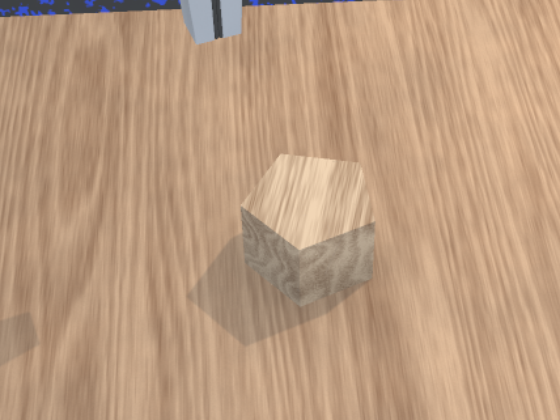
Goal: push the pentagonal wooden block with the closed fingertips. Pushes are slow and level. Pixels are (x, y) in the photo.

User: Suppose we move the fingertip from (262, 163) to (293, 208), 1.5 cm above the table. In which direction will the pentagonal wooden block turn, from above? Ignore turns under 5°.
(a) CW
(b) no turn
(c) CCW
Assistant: b
